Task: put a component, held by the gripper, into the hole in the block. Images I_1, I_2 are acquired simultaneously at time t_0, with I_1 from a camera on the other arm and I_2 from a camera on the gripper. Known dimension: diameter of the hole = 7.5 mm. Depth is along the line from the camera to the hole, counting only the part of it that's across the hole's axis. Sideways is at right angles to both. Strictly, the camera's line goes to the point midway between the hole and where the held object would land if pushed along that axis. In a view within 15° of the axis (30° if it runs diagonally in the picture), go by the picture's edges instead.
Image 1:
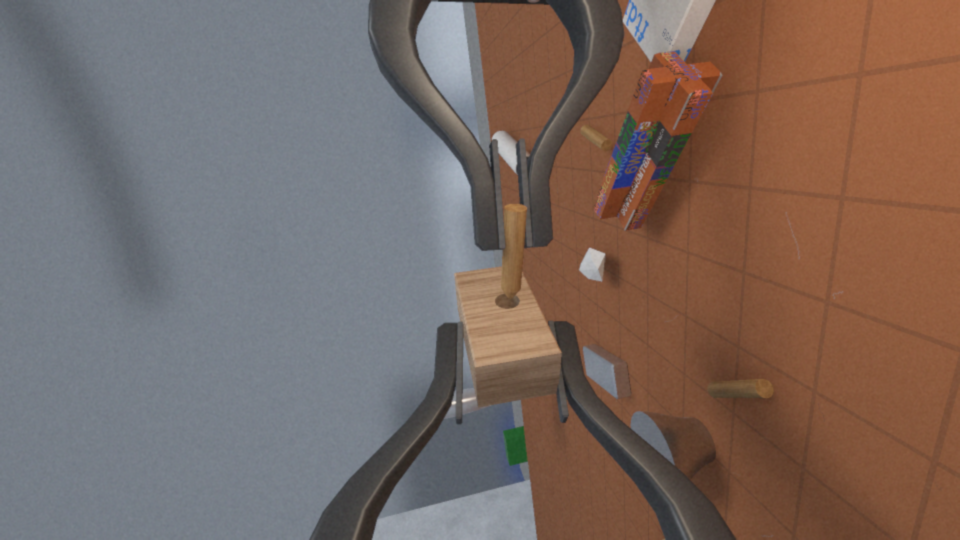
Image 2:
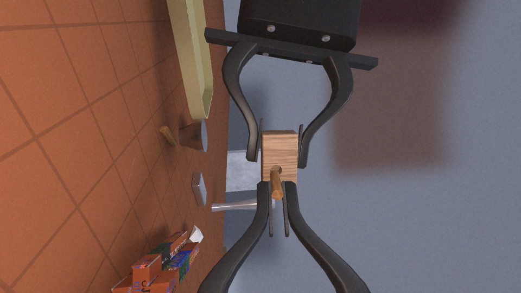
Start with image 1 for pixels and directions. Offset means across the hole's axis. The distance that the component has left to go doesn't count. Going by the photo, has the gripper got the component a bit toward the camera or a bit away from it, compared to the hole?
A bit away from the camera, 1 mm.
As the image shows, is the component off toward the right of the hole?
Yes
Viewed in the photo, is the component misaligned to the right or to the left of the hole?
Right
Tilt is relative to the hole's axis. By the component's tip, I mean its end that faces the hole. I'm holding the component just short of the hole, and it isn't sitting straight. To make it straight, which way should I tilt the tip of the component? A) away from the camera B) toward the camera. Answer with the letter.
A
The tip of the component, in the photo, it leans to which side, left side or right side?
left
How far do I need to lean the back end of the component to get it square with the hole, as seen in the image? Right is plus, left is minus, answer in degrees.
-3°
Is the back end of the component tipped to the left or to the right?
right
